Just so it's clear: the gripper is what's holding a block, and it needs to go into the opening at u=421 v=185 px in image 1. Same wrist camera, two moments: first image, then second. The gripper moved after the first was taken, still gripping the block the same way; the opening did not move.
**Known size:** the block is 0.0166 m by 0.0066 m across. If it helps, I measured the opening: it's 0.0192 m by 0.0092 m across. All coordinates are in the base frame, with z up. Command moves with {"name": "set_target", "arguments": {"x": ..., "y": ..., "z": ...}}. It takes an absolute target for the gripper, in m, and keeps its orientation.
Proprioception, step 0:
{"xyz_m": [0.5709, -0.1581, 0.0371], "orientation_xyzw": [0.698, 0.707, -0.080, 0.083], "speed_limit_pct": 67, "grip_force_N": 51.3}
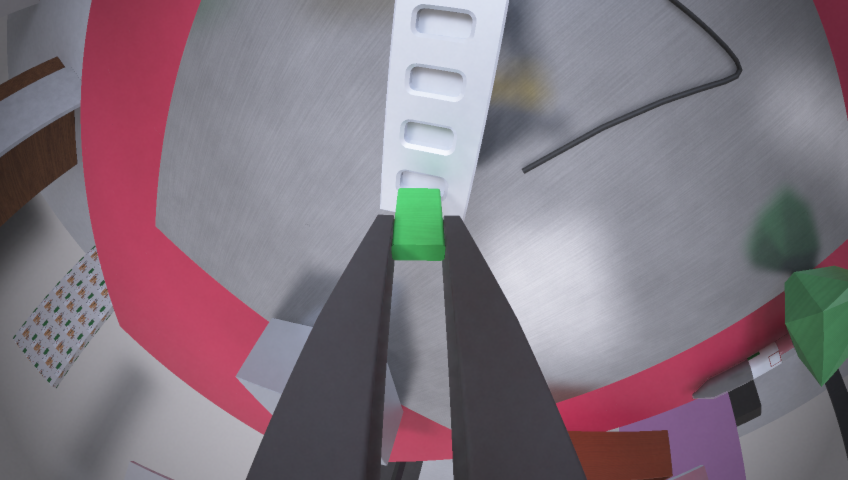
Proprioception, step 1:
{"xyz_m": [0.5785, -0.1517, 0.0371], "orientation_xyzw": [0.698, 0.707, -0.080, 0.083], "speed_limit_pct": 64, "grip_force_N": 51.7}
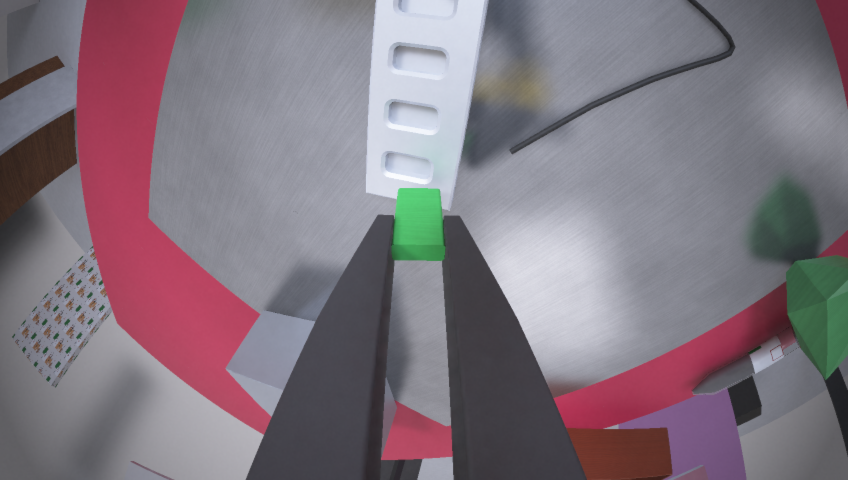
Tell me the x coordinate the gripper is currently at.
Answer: 0.5785
